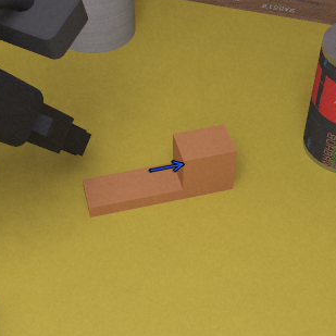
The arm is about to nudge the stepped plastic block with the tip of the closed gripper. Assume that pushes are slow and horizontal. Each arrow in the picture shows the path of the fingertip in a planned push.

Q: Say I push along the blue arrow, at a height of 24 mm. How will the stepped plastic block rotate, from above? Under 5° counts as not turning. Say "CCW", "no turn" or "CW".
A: no turn

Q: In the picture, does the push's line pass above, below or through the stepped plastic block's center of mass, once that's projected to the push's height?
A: Through it

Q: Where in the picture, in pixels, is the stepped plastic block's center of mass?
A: (180, 170)

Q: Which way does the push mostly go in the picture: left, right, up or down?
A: right

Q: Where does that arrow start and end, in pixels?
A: From (150, 170) to (182, 164)
